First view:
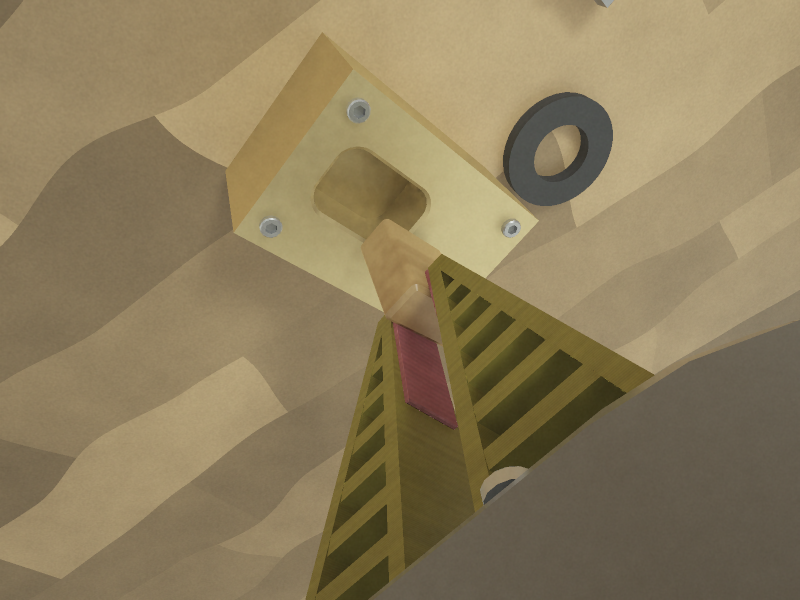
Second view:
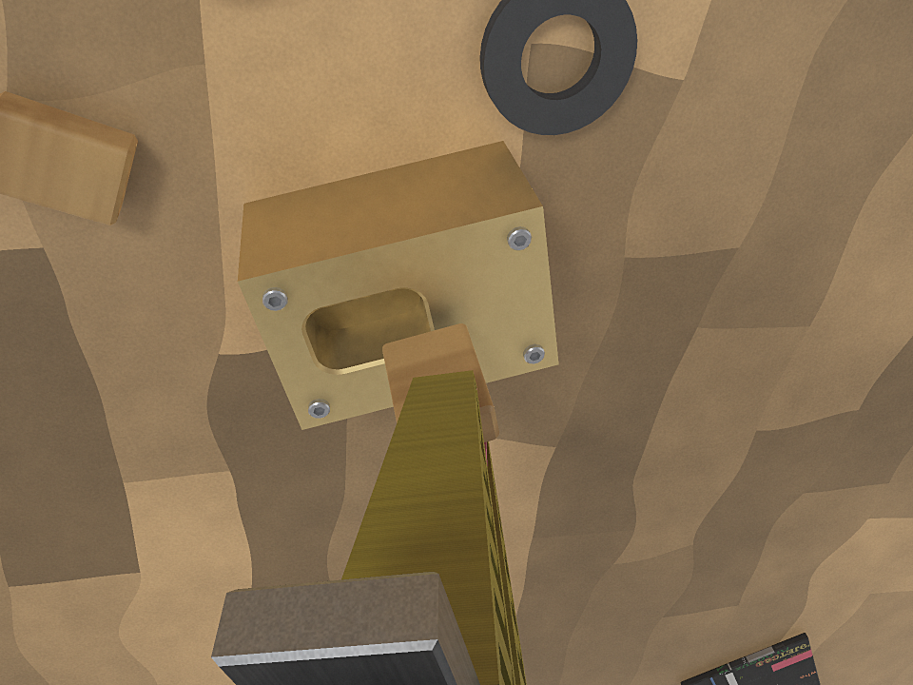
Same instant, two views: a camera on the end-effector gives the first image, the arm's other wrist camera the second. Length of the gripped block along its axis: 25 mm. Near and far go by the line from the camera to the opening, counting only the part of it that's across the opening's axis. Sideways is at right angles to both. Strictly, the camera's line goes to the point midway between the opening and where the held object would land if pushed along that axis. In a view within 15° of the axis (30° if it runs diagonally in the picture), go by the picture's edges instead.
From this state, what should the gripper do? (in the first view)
Tilt the gripped block's rear end 3° right, pivoting on its leading end. Move the gripped block 11.6 mm to the near side. Then guide it straight in.
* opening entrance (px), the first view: (373, 202)
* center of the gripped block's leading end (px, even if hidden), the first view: (400, 248)
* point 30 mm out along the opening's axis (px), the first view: (414, 276)
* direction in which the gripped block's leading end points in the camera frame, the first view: [-0.25, -0.62, 0.75]
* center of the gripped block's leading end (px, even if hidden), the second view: (427, 347)
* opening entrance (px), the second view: (369, 332)
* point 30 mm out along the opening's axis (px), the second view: (386, 434)
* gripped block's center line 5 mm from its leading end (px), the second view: (431, 363)
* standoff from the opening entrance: 3.9 mm
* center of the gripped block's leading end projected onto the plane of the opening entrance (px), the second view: (424, 336)
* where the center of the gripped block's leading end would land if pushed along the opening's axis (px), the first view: (395, 240)

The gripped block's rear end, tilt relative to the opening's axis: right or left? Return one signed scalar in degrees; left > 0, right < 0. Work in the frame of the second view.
-1
